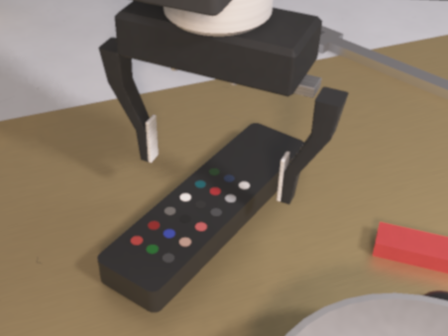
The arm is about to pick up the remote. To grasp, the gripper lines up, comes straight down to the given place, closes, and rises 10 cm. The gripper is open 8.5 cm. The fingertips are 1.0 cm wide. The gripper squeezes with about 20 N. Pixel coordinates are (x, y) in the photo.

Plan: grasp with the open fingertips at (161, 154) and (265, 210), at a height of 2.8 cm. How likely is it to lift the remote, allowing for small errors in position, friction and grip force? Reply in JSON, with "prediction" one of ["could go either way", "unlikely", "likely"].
{"prediction": "unlikely"}
